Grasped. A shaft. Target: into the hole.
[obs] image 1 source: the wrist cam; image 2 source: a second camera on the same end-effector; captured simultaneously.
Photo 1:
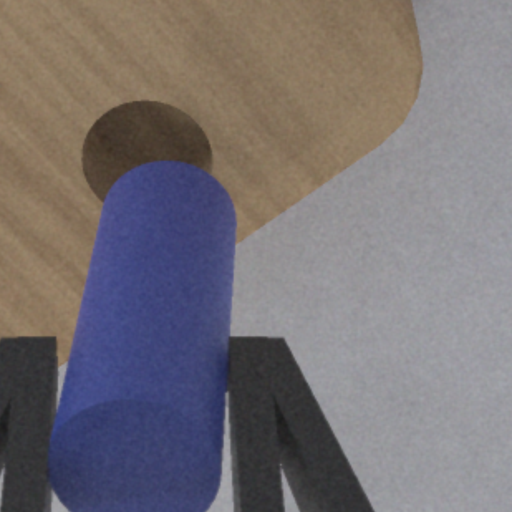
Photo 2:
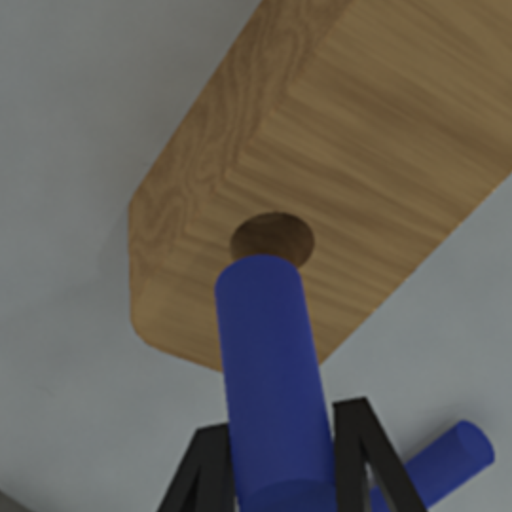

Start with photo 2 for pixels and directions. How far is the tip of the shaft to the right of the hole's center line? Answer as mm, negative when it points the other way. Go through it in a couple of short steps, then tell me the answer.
Tip at (258, 288), hole at (272, 246)
Gap along the axis ≈ 10.6 mm
Pushed straight in, it lands at (251, 244)
Its miss has a component of 19.8 px to the left
Scale that way ≈ 6.01 px/mm
Offset = 19.8 / 6.01 = 3.3 mm
So: -3.3
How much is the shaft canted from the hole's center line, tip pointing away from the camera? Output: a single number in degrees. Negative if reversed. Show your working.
If it were straight, the shaft would be seen about 44° from end-on
It's seen about 44° from end-on
Its back end leans 44 - 44 = 0°
So: 0
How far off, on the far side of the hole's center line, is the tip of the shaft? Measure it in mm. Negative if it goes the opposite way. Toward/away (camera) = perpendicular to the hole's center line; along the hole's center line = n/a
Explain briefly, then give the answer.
Photo 2: tip at (258, 288), hole at (272, 246)
Photo 1: tip at (168, 222), hole at (147, 161)
Let g be the gap along the axis, d the offset away from photo 2's camera, and s the offset to the right in photo 2
s ≈ -3.3 mm
In photo 2 it looks 6.2 mm out along the axis: 0.66 g + 0.75 d + 0.01 s = 6.2
In photo 1 it looks 5.7 mm out along the axis: 0.45 g - 0.89 d + 0.01 s = 5.7
Solving: g = 10.6 mm, d = -1.1 mm
So: -1.1
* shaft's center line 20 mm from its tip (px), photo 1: (154, 325)
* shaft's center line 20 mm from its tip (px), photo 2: (272, 384)
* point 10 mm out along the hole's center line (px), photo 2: (279, 287)
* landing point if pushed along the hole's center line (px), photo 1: (175, 175)
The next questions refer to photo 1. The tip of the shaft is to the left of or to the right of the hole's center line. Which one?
right
